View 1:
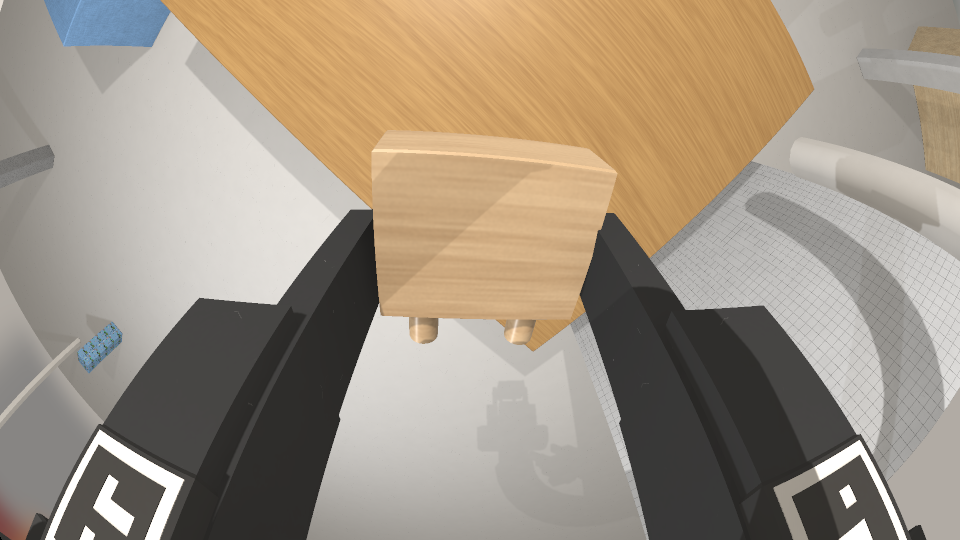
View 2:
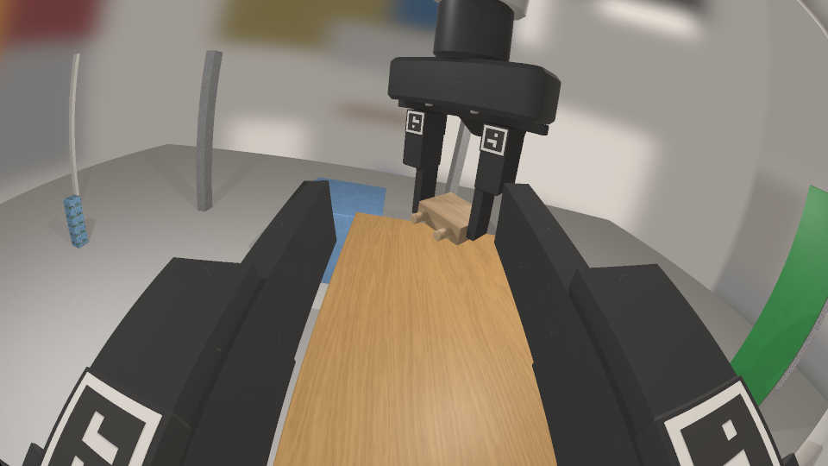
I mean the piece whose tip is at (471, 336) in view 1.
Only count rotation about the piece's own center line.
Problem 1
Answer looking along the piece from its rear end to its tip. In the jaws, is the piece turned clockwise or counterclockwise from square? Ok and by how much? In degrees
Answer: Counterclockwise, 6 degrees

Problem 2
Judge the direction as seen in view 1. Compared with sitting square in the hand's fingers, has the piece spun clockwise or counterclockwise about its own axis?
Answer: Counterclockwise

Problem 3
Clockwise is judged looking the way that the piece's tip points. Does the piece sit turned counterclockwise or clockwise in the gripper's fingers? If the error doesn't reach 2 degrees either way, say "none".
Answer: Counterclockwise

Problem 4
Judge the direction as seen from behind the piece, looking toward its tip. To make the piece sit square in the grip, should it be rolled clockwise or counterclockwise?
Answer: Clockwise

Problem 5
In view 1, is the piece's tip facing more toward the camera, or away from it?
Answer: Away
